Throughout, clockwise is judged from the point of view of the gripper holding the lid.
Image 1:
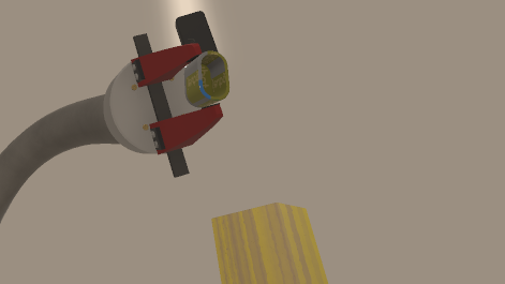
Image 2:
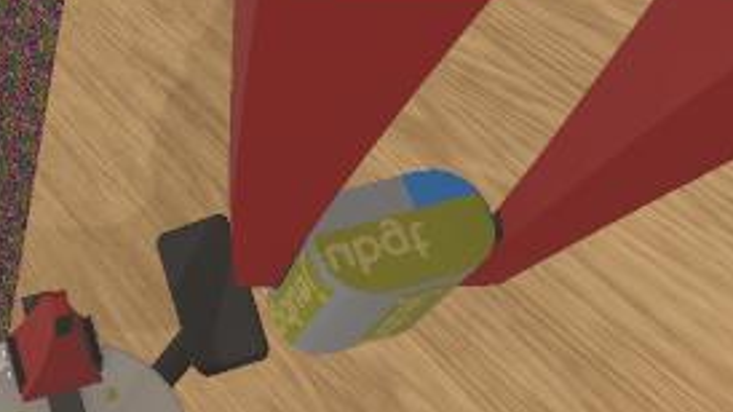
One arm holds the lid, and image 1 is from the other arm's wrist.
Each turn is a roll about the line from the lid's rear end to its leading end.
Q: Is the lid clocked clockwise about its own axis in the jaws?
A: No
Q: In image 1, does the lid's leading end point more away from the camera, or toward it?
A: Toward
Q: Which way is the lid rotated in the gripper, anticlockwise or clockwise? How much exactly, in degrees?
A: Anticlockwise, 17°
